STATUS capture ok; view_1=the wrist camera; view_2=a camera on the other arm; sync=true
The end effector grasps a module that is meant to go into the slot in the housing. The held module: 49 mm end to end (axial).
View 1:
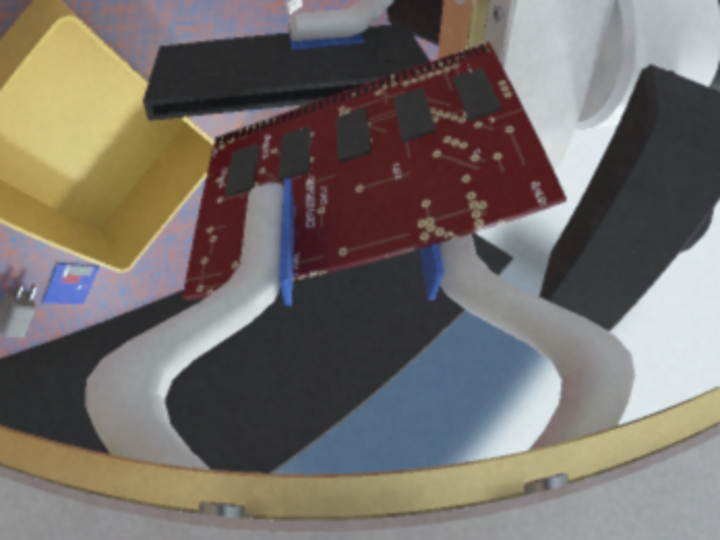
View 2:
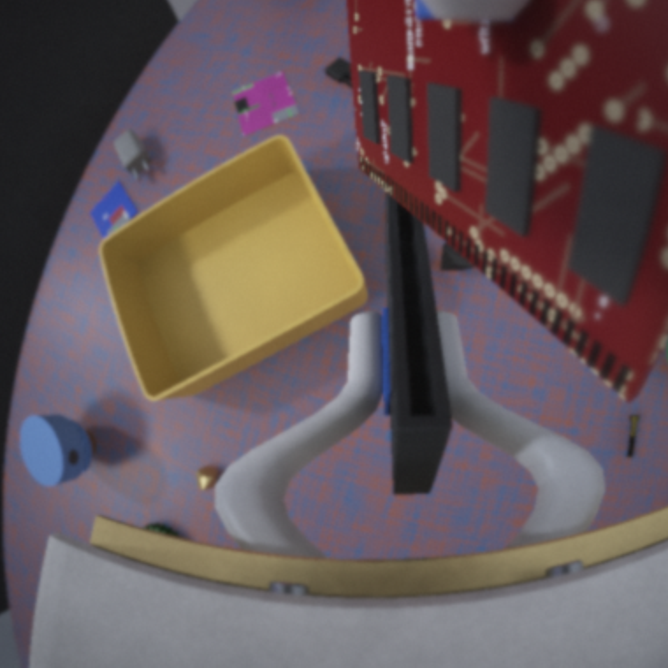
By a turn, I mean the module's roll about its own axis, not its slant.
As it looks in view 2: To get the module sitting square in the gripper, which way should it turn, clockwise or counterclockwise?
Clockwise
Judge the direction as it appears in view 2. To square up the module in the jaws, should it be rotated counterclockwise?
No
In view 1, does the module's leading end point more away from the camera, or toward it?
Away
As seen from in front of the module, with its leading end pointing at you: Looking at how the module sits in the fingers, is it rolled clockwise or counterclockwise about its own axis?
Clockwise
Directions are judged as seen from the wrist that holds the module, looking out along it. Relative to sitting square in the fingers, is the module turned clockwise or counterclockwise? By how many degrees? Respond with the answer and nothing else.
23 deg counterclockwise
